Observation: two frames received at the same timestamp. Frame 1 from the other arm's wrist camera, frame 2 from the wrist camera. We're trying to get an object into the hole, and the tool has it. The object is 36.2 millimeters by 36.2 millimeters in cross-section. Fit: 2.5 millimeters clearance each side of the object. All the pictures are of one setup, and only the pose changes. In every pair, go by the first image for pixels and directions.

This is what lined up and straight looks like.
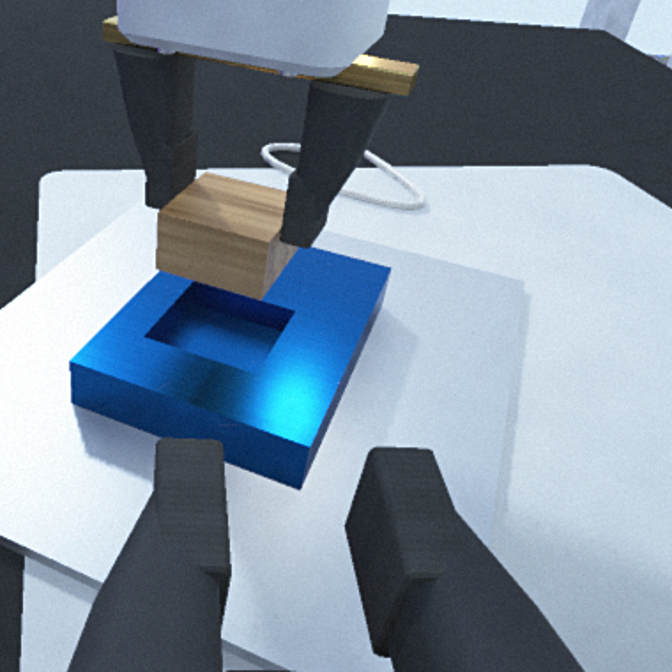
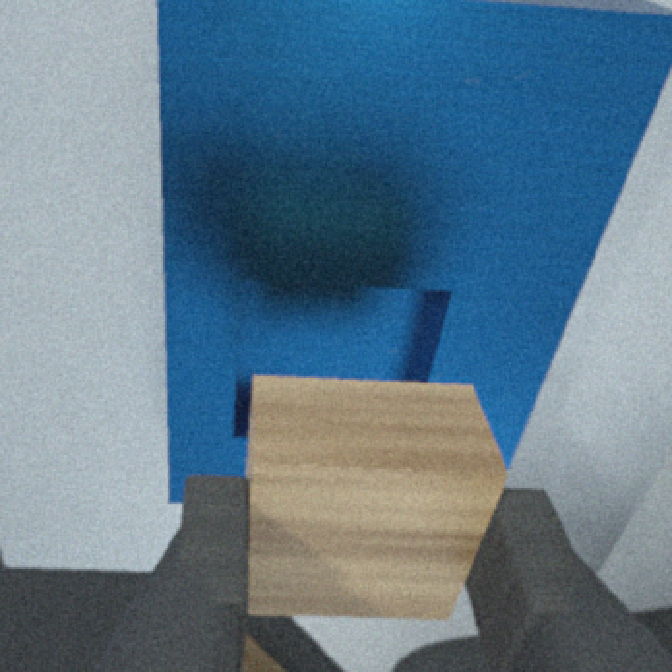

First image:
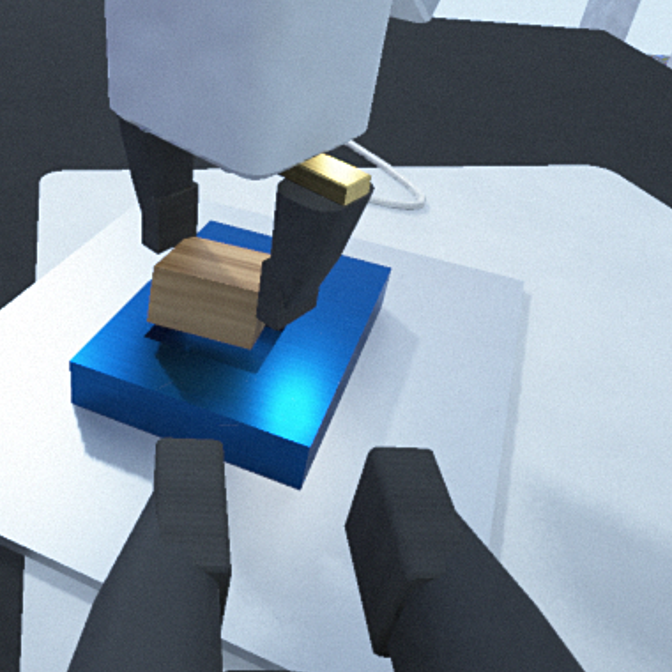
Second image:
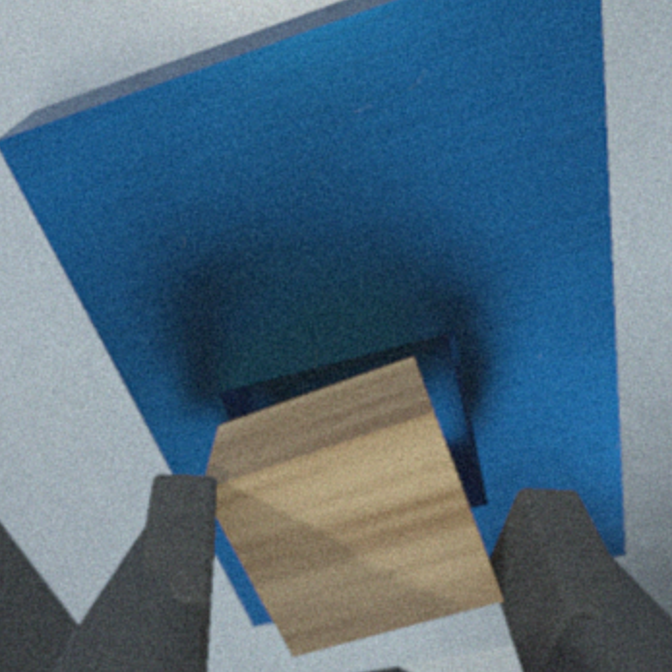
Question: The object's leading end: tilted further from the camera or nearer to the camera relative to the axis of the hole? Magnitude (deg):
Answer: 10° nearer

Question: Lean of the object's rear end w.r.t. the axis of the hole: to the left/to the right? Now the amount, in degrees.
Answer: 3° right

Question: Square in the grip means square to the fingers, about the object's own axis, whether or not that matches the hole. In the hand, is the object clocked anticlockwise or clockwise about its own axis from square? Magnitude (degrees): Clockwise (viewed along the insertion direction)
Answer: 27° anticlockwise

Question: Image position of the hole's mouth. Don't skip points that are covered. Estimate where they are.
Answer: (222, 323)

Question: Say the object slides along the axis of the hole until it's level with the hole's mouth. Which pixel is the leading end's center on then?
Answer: (212, 323)

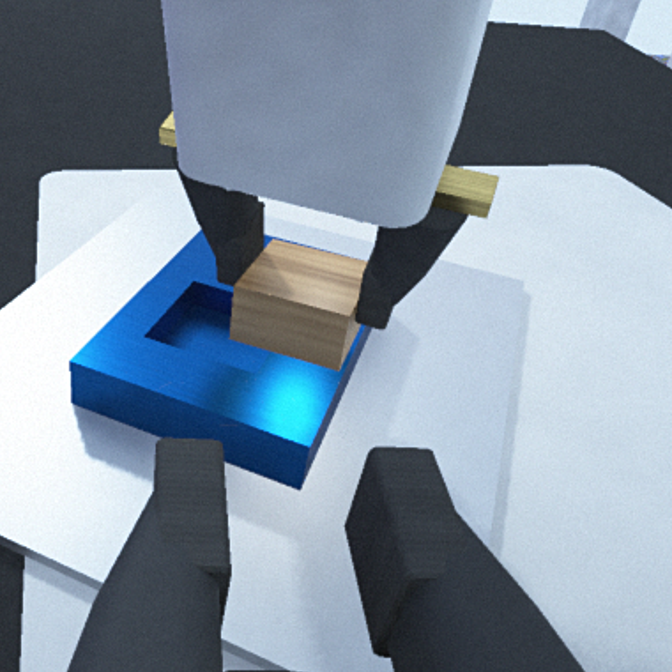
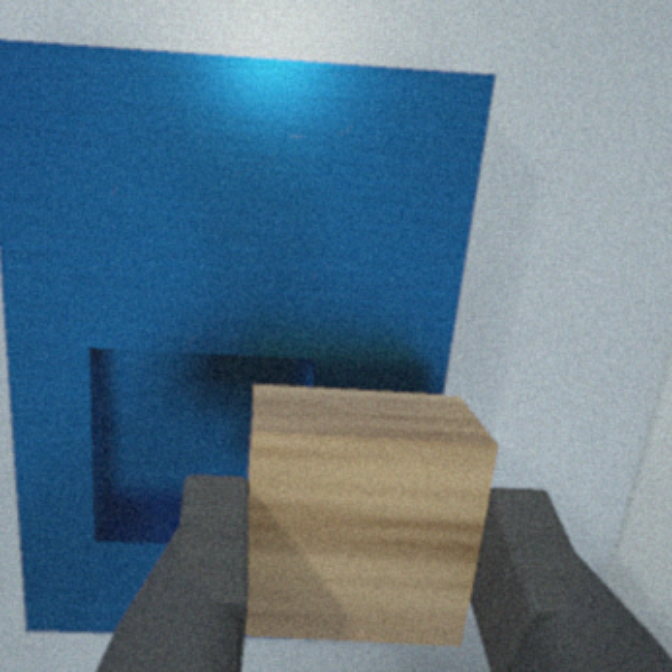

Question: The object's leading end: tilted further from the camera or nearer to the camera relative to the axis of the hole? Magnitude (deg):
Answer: 2° nearer

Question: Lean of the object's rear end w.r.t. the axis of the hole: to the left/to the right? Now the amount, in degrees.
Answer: 1° left

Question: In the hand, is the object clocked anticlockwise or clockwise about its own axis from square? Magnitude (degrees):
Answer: 0°

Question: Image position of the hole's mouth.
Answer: (222, 323)

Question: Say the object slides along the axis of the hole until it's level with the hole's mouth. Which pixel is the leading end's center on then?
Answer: (296, 346)

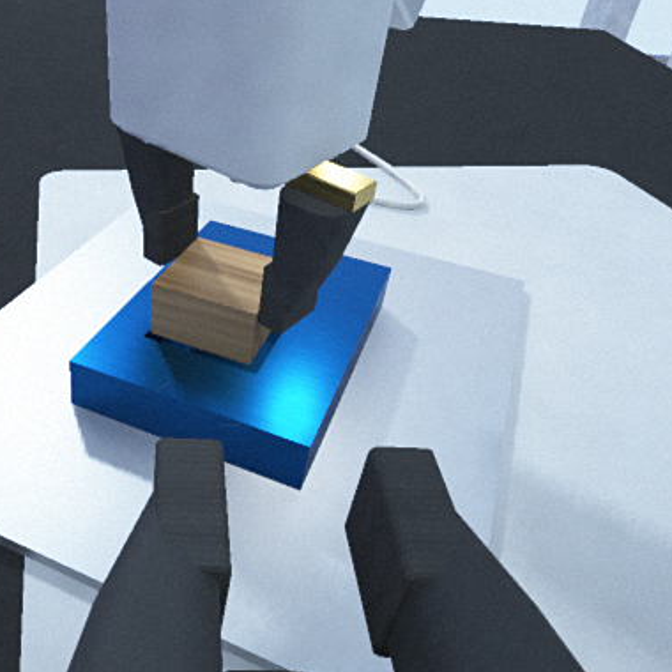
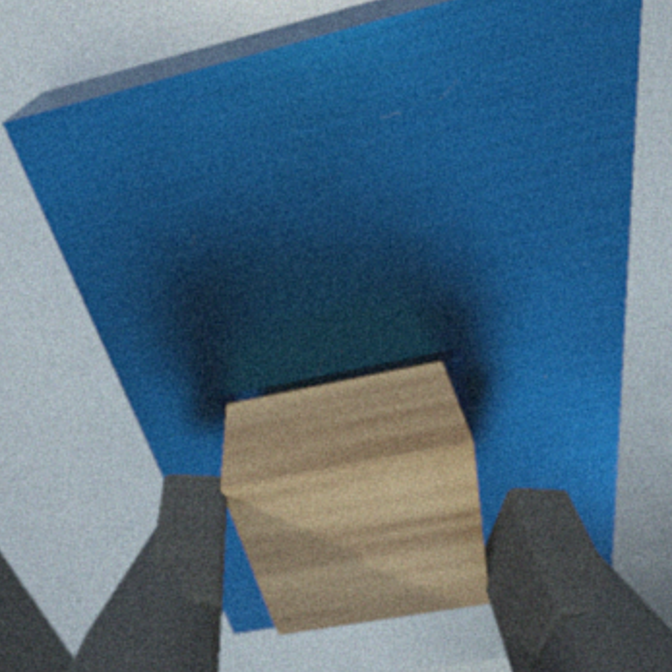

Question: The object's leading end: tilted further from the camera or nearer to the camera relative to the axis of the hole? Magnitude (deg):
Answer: 0°

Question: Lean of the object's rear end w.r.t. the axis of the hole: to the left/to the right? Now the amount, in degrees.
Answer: 0°

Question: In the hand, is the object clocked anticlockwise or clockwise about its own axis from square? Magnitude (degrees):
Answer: 18° anticlockwise

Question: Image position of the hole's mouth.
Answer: (222, 323)

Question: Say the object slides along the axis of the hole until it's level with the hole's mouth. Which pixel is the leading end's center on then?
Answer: (219, 321)
